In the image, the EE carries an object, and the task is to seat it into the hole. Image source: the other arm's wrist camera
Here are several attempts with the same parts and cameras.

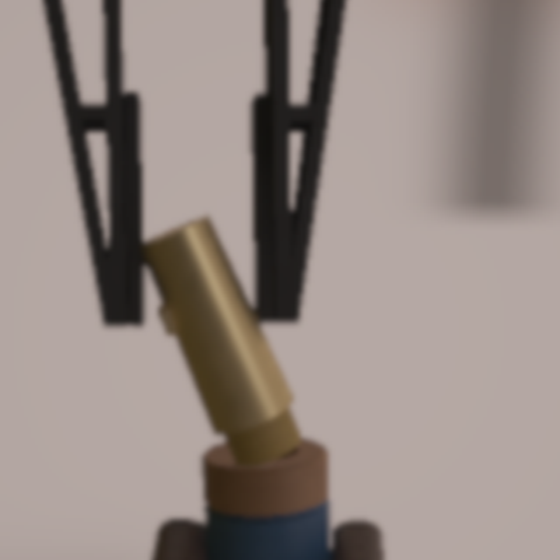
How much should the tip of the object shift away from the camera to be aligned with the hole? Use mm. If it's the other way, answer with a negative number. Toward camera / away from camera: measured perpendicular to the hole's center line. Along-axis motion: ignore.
11

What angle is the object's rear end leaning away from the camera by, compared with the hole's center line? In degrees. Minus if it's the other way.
-1

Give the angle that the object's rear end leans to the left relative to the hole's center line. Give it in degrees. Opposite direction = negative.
20

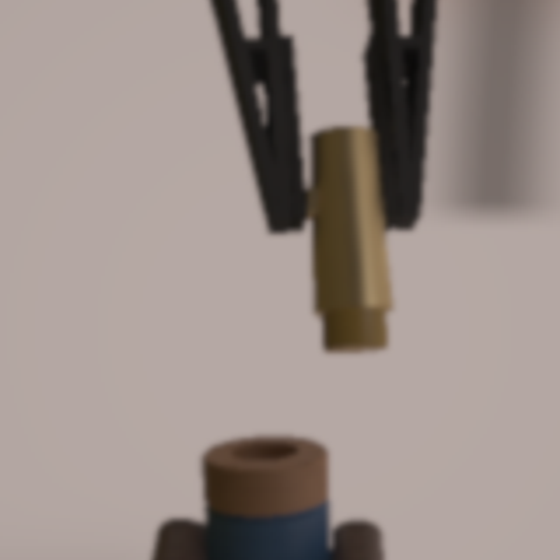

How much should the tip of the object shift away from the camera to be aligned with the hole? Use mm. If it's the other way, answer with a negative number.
-3

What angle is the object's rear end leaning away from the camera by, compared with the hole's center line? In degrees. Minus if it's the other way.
17

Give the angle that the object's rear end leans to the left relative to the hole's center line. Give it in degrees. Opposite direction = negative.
1

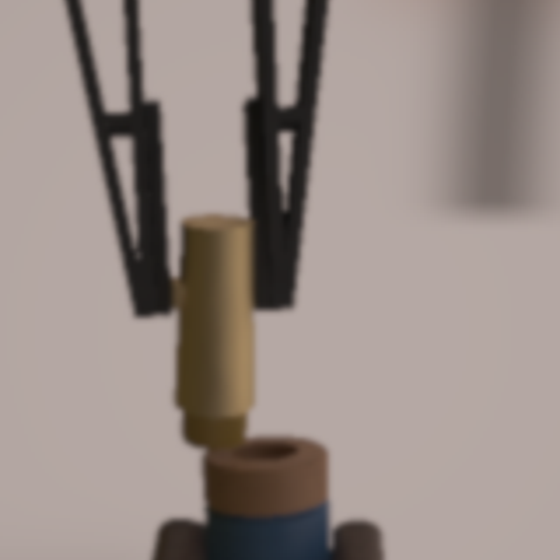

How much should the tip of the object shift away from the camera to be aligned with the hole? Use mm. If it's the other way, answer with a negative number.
-2

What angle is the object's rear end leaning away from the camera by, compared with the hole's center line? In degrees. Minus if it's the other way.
-8

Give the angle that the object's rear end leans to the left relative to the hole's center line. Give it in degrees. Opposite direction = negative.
-3

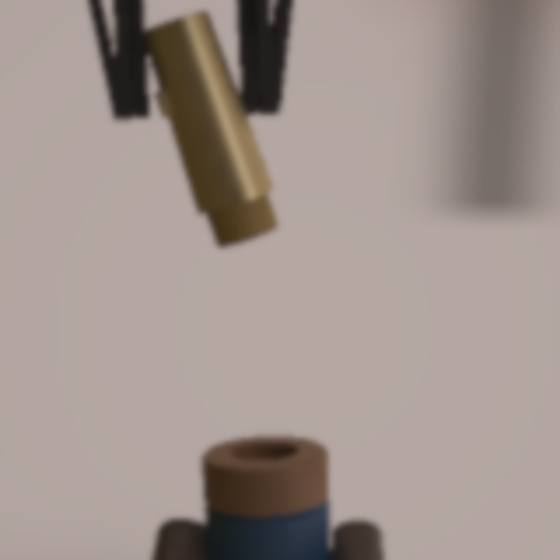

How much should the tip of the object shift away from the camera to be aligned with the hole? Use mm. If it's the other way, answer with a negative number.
-7

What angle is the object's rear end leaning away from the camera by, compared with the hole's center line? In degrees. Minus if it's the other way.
-2

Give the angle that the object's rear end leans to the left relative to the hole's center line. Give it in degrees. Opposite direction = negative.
16

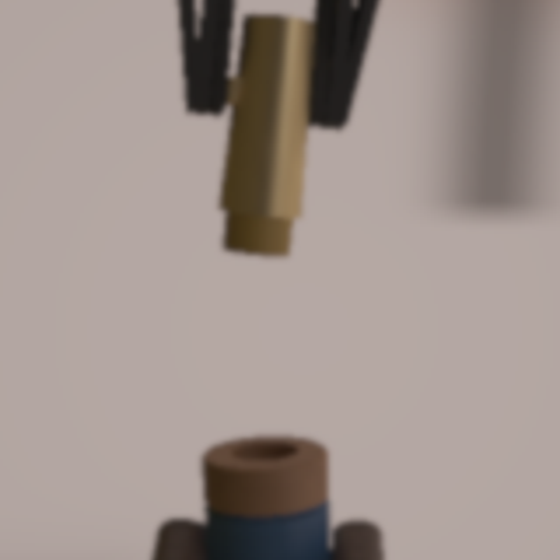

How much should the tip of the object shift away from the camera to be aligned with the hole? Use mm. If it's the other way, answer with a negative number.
0

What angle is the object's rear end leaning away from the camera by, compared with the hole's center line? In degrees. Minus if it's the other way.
1

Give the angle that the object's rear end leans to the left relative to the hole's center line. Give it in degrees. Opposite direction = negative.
-8

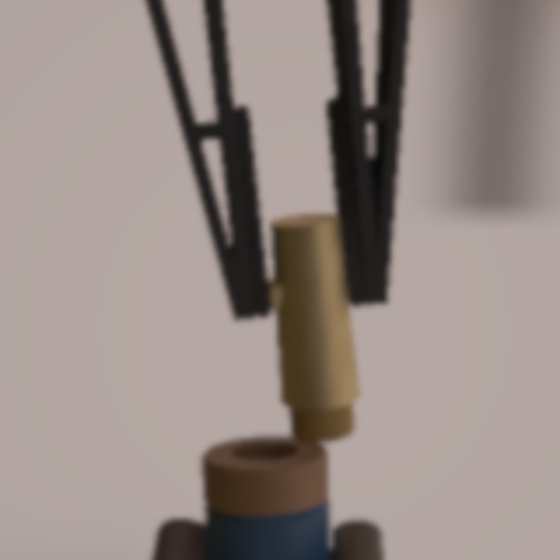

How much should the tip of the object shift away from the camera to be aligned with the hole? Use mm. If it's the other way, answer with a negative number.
-5

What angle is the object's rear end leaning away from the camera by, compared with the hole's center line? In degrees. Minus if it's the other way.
-5

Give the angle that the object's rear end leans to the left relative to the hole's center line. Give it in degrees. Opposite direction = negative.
3

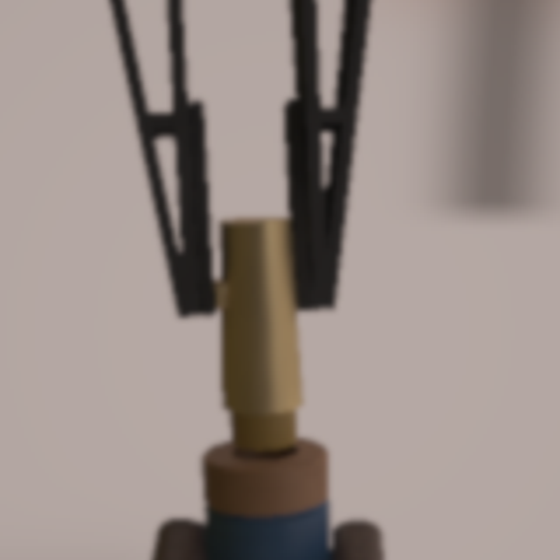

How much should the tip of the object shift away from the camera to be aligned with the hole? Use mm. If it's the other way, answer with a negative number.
0

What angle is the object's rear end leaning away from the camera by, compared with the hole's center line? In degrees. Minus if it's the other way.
0

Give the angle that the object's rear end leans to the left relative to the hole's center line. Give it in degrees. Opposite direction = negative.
0

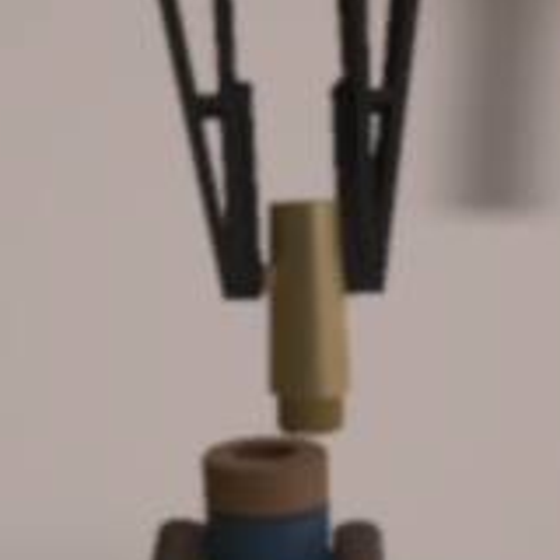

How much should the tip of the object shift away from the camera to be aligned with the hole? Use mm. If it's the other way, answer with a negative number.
2

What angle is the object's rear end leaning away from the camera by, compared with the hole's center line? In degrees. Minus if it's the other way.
0

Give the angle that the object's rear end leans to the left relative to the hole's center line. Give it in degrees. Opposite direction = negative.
0
